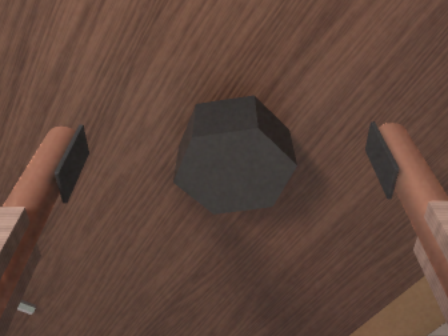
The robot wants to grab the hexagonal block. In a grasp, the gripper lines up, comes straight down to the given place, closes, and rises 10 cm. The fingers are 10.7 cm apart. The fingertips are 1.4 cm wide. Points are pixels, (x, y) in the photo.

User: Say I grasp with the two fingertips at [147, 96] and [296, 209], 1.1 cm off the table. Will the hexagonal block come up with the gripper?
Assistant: Yes.
